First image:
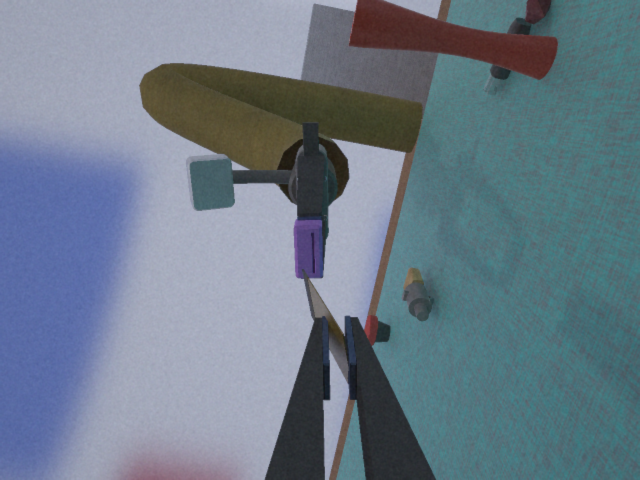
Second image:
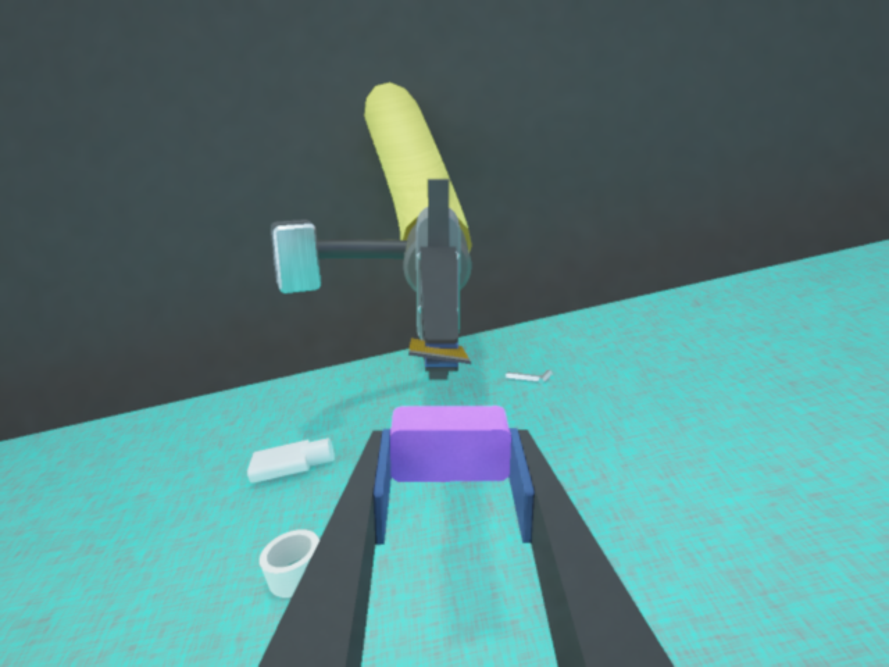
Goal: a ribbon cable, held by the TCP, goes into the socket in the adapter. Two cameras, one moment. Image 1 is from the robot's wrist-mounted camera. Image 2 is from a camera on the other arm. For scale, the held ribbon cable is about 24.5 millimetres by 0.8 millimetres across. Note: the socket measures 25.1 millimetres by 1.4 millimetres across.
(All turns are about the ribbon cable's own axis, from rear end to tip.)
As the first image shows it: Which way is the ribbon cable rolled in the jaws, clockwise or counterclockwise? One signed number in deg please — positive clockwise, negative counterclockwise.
-8.9
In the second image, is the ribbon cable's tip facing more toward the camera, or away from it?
Toward
